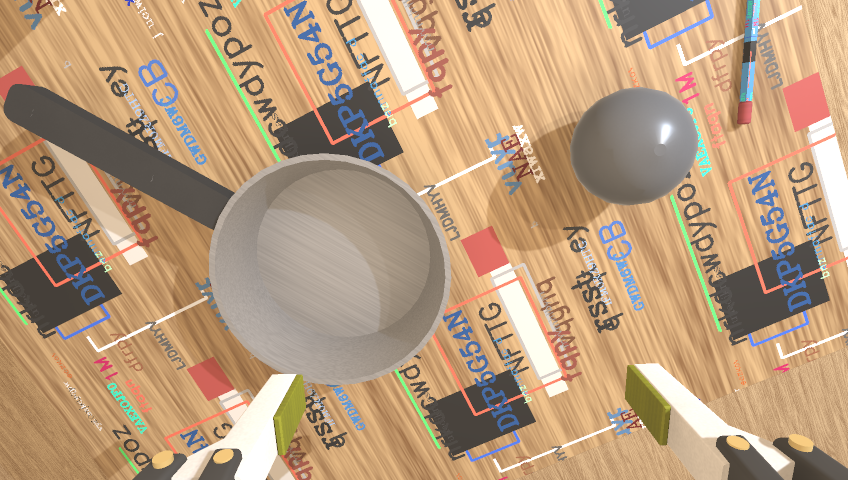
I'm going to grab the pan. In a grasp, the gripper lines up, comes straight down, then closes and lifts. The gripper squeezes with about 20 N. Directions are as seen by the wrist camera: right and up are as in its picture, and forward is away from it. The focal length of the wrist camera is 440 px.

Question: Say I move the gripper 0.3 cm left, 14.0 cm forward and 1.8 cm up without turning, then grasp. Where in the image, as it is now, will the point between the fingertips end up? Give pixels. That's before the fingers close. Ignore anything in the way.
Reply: (440, 288)

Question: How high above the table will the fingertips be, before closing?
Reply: 1.9 cm

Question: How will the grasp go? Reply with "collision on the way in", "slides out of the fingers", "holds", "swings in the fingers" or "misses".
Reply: swings in the fingers
